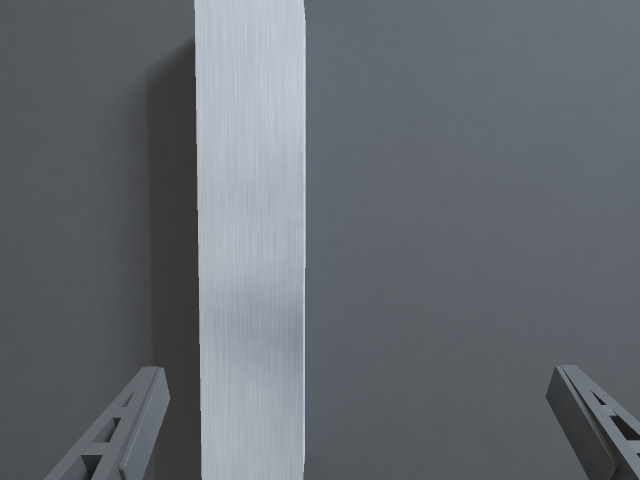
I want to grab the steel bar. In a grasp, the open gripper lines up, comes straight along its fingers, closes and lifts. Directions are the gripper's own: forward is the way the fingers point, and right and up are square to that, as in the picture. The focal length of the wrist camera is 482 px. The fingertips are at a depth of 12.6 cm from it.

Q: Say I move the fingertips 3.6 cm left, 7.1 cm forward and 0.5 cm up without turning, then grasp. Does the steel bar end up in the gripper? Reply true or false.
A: true

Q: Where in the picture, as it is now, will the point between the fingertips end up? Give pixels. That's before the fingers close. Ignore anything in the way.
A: (252, 233)

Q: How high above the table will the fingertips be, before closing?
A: 1.3 cm

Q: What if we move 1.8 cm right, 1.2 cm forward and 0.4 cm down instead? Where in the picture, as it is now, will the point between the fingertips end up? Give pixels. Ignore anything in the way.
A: (417, 359)

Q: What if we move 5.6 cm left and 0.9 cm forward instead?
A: (153, 357)

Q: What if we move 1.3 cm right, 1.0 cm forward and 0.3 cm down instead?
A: (401, 361)

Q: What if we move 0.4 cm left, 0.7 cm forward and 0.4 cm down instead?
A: (343, 374)

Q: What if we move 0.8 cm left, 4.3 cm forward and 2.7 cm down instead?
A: (324, 348)

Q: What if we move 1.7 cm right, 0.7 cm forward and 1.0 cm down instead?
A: (417, 389)

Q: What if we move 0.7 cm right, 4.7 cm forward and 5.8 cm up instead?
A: (378, 114)

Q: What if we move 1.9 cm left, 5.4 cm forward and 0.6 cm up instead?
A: (293, 255)
